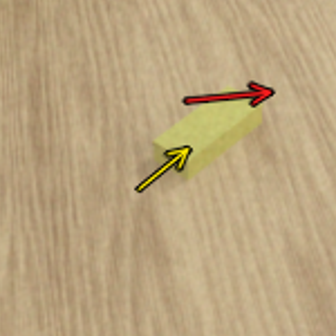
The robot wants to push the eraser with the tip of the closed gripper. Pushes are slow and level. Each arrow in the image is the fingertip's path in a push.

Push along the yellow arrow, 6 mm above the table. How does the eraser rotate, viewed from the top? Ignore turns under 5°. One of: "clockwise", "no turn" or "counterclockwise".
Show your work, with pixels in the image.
The push goes from [138, 189] to [187, 149].
In the image, it goes mostly right.
The center of mass is at [209, 131].
The push's line passes through the center of mass.
Pushing right, through the center of mass, slides it with almost no turn.
Answer: no turn
